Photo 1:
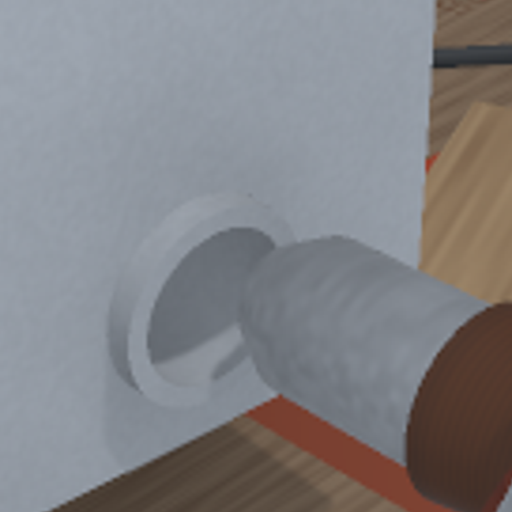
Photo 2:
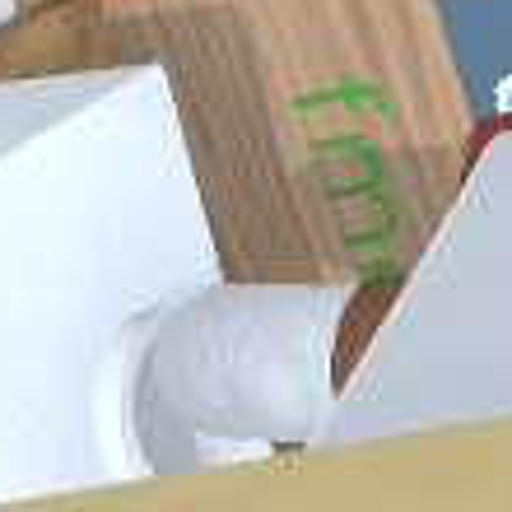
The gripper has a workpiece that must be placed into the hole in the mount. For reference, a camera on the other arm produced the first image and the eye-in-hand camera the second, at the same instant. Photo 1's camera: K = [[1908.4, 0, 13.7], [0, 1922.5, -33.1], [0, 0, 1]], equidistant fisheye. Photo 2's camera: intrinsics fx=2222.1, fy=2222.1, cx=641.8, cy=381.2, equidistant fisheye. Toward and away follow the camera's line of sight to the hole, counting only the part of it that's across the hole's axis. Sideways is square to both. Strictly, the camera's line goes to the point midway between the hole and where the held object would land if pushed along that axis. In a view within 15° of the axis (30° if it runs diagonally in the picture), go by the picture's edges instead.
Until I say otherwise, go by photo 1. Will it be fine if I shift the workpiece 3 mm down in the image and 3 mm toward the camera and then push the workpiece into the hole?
No. Tilt the workpiece's back end 4 degrees down in the image and 5 degrees away from the camera, pivoting on its leading end. Then make that move, and guide it straight in.
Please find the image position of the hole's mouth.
(216, 308)
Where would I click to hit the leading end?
(281, 297)
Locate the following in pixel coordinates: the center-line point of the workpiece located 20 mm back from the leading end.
(486, 406)
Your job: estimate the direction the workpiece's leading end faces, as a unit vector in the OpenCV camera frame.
[-0.55, -0.22, 0.80]
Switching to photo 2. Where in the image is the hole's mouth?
(180, 407)
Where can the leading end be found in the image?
(185, 359)
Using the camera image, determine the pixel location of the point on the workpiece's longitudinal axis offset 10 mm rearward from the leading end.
(285, 363)
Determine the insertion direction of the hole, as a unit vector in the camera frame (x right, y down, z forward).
[-0.91, 0.02, 0.42]
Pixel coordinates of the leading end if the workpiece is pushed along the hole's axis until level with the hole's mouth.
(165, 360)
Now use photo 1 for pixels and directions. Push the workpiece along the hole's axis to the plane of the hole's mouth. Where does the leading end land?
(262, 285)
